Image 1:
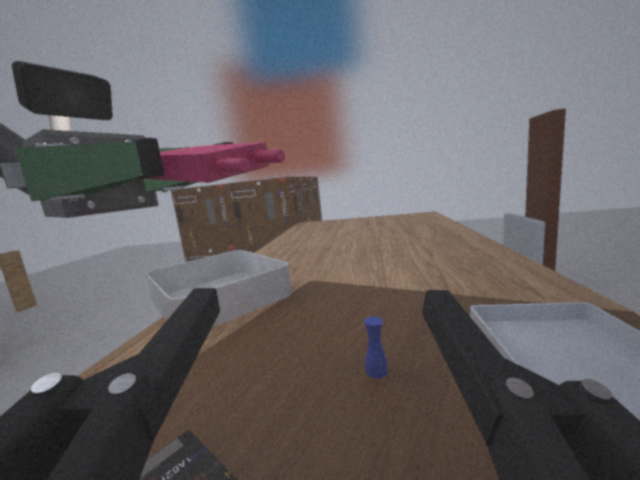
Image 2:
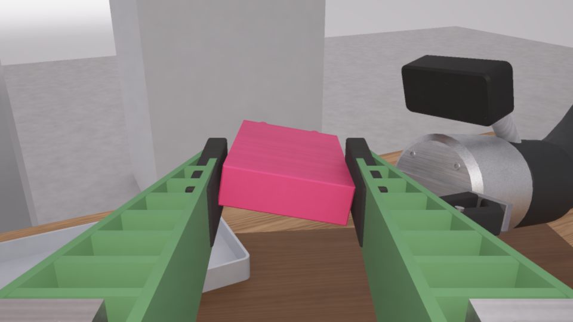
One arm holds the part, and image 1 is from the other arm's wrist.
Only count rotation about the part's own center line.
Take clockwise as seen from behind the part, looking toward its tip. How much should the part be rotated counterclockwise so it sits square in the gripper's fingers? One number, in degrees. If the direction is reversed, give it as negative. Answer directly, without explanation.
+10
